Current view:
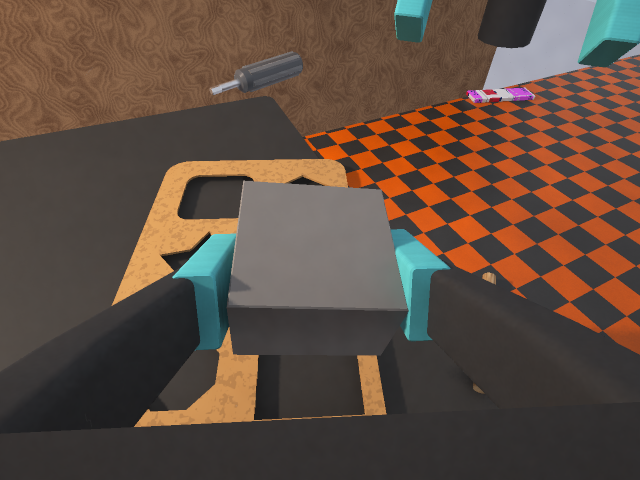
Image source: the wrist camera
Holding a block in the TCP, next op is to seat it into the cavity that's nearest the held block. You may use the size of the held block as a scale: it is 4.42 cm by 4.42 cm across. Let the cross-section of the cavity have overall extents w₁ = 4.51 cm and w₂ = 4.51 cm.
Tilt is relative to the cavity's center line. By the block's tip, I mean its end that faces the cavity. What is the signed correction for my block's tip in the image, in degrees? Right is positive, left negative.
6°

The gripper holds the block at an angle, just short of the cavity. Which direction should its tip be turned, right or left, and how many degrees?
Right, 6 degrees

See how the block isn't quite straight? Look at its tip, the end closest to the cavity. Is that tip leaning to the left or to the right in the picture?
Left

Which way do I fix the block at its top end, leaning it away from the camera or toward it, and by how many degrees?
Away from the camera, 4°

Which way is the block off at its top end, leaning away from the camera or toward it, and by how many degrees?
Toward the camera, 4°
